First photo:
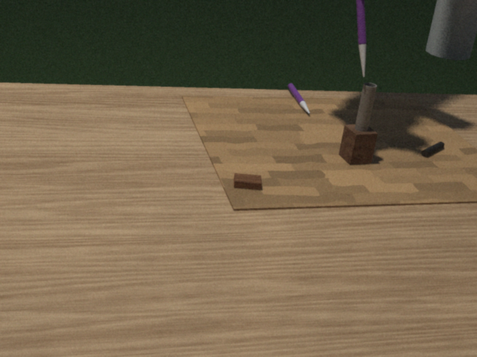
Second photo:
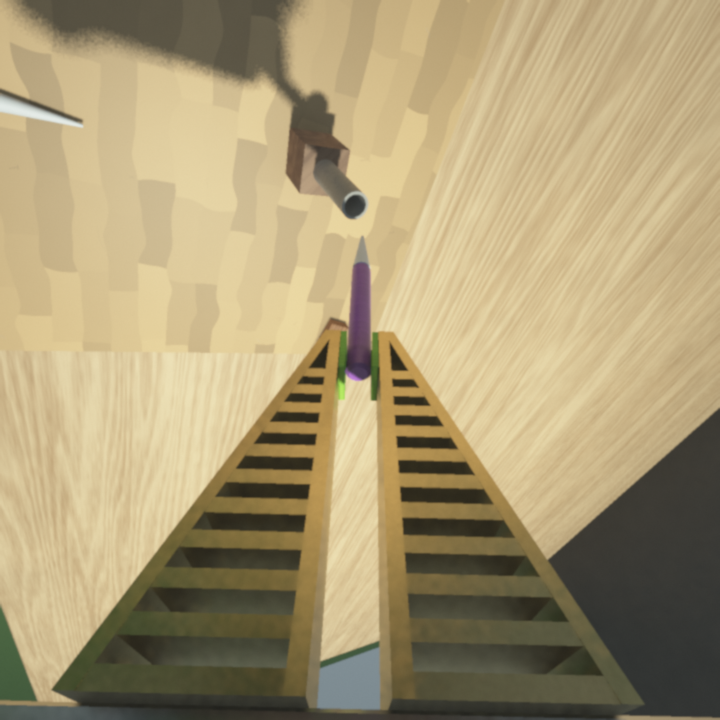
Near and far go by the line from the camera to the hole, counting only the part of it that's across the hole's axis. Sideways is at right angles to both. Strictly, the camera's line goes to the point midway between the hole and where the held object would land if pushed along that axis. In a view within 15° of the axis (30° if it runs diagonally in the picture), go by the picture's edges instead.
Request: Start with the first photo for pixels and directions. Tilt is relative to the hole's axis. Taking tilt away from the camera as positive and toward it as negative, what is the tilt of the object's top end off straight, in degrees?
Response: +17°
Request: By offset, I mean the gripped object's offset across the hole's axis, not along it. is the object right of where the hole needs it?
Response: no
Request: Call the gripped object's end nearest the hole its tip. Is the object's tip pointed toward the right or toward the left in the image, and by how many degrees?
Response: Toward the right, 14°
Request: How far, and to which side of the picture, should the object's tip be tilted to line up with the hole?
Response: 14° to the left
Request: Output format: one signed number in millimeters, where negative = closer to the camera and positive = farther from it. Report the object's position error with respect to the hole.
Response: -8
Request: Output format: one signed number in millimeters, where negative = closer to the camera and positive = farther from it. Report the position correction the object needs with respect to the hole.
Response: 8
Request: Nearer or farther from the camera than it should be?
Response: nearer
